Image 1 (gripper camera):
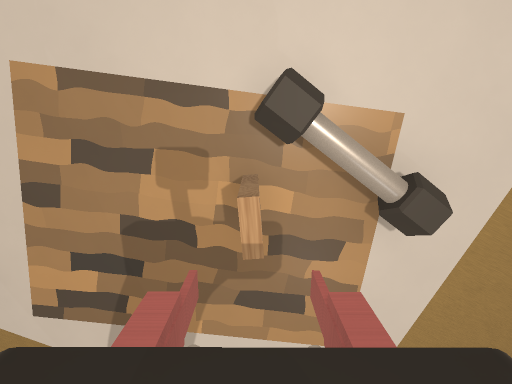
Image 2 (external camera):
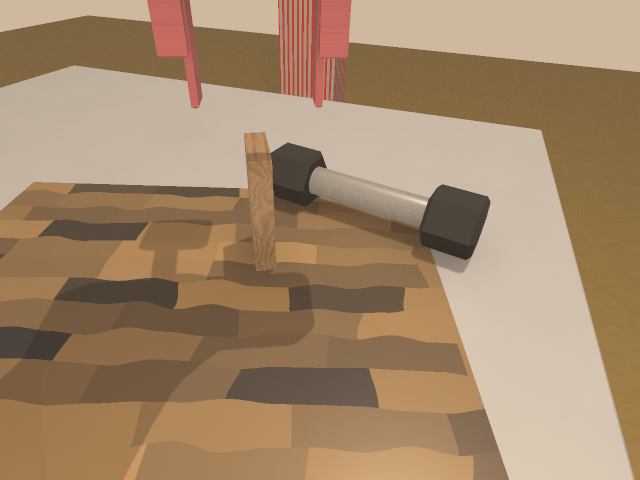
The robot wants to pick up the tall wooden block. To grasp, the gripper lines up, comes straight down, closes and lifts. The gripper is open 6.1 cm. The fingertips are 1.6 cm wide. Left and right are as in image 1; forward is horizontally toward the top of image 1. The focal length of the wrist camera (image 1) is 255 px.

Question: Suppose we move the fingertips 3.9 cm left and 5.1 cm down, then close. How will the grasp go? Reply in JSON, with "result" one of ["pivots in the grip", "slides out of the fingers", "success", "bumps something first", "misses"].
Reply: {"result": "bumps something first"}

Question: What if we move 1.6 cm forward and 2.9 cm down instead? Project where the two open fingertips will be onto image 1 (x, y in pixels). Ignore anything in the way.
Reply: (206, 233) and (302, 234)

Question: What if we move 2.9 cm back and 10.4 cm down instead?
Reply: (223, 247) and (286, 247)

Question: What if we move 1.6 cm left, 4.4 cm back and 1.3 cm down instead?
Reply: (180, 333) and (277, 333)

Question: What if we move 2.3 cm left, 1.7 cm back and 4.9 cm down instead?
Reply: (182, 264) and (264, 265)

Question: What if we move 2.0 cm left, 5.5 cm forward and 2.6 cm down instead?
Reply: (169, 174) and (273, 174)

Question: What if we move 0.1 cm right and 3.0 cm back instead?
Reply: (202, 328) and (309, 328)

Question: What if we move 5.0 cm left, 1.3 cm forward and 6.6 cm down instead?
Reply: (151, 218) and (229, 218)
